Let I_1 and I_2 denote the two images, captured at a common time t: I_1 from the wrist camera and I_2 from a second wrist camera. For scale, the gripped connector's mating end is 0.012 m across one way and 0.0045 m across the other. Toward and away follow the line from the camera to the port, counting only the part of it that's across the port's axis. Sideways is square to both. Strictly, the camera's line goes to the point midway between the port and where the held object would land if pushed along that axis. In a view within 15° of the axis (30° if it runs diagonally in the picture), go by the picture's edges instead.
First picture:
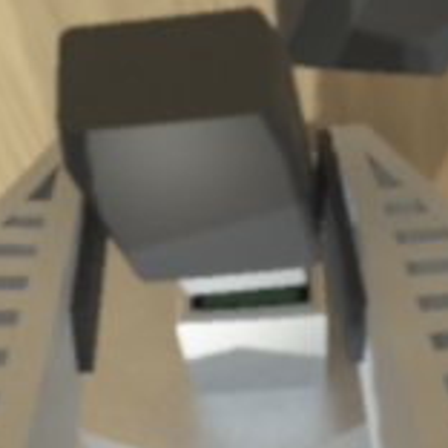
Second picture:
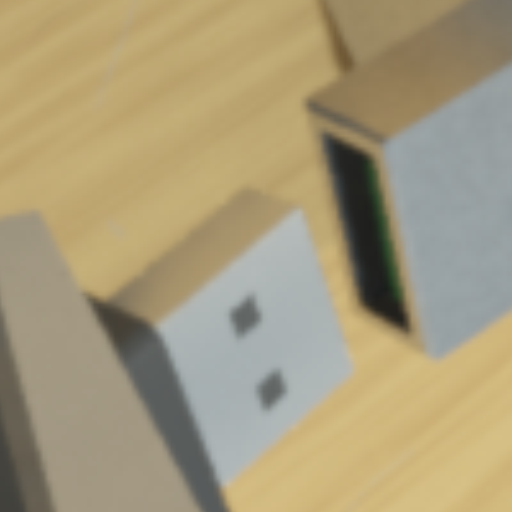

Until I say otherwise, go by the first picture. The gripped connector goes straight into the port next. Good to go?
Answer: No. Swing the gripped connector's tail end 5 deg right and 6 deg farther from the camera, pivoting on its tip. Then slide it straight in.
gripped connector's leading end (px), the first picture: (245, 268)
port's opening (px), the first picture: (249, 287)
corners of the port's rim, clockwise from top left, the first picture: (188, 270), (308, 261), (312, 303), (189, 312)
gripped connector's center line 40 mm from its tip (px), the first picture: (171, 93)
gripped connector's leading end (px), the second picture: (302, 278)
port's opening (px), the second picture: (366, 234)
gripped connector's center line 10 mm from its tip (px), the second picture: (173, 389)
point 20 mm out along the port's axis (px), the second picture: (73, 415)
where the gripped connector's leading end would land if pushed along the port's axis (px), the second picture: (367, 237)
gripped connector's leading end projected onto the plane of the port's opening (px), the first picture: (247, 287)
